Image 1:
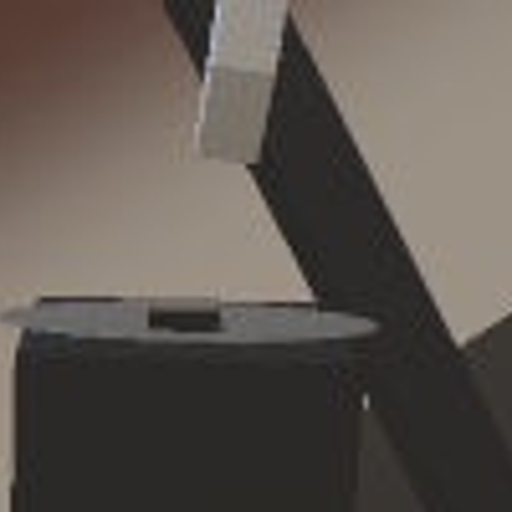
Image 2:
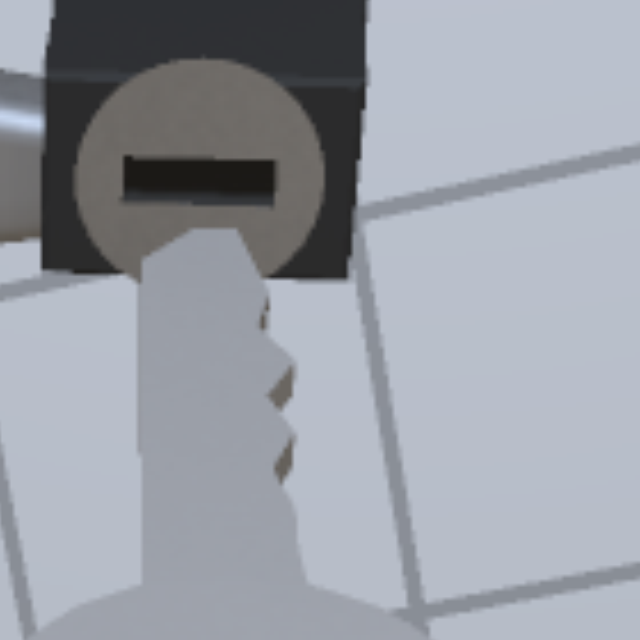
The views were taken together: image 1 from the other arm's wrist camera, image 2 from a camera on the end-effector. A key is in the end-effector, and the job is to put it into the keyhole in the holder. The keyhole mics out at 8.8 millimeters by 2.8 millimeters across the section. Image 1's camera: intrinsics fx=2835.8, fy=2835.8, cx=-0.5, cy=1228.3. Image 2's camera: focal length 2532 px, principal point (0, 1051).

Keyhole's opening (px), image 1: (185, 321)
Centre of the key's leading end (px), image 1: (224, 160)
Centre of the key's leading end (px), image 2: (213, 247)
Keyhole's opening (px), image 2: (199, 181)
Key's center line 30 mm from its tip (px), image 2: (227, 601)
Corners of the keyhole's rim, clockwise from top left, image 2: (123, 155), (277, 160), (274, 206), (122, 202)
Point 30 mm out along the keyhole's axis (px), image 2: (183, 454)
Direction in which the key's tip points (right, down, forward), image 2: [0.03, -0.77, 0.63]
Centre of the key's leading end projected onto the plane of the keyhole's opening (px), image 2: (215, 202)
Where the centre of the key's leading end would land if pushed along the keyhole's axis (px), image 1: (217, 319)
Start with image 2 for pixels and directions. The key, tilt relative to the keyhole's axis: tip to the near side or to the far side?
Near side
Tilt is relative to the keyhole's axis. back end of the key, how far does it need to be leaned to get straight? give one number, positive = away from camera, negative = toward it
-7°
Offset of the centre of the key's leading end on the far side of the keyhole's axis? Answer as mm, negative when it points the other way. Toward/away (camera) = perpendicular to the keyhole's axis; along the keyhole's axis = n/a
1.2
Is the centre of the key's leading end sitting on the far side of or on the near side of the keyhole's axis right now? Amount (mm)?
Far side, 1.2 mm
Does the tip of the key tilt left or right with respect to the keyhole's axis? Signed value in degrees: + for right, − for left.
-3
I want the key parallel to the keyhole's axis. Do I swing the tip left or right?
Right
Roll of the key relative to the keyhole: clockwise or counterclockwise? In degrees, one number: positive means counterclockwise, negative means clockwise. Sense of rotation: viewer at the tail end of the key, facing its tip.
0
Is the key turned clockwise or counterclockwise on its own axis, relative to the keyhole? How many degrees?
0°
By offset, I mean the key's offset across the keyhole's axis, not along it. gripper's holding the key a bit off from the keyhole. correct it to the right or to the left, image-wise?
to the left
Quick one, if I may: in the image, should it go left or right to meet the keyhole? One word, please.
left
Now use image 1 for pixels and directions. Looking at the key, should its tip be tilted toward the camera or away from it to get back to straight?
away
